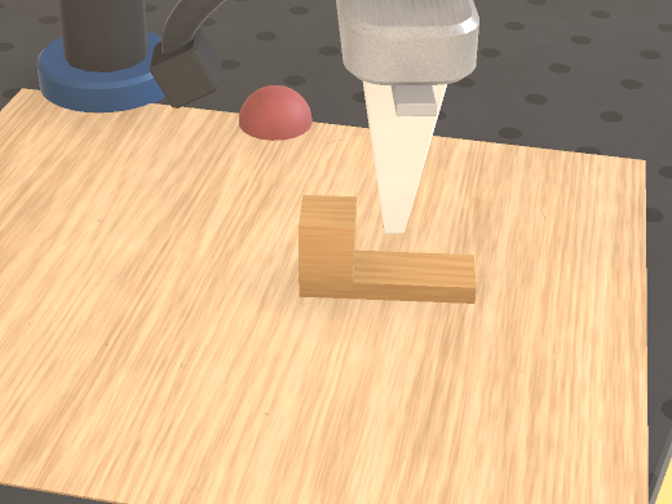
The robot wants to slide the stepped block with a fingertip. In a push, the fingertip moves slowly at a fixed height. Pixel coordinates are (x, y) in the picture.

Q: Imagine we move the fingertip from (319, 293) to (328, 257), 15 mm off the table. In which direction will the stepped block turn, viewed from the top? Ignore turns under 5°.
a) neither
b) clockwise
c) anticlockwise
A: b
